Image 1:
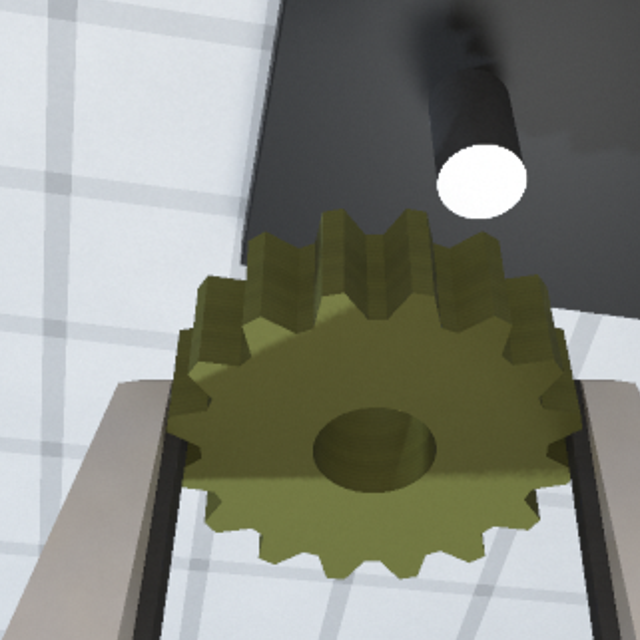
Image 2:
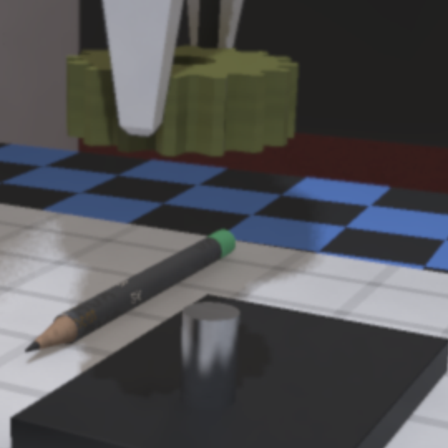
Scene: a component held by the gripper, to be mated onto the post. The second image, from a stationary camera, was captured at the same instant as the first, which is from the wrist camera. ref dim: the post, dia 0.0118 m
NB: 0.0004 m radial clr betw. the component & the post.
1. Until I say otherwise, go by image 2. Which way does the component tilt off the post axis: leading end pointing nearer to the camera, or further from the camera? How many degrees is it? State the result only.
0.5° further
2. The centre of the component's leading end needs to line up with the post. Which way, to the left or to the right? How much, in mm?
7.5 mm right
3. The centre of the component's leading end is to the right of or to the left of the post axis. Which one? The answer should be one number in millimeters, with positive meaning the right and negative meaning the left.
-7.5
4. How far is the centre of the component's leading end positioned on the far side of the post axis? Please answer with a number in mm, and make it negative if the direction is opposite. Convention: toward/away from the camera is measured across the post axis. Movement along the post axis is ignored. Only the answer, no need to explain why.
-14.6
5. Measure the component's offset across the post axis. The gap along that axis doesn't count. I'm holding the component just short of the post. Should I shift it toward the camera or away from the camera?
I should shift it away from the camera.
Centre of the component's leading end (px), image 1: (371, 364)
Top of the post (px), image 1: (481, 182)
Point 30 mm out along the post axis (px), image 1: (505, 329)
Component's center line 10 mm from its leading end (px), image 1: (373, 429)
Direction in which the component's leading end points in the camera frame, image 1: [-0.03, -0.68, 0.73]
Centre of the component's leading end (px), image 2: (179, 131)
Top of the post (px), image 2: (211, 311)
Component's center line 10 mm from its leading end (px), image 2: (181, 77)
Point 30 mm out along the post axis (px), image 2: (217, 168)
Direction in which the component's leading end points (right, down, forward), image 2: [-0.02, 0.95, 0.32]
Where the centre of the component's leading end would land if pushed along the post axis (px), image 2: (172, 334)
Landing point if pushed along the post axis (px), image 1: (362, 160)
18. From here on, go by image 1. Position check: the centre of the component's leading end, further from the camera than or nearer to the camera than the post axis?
Nearer
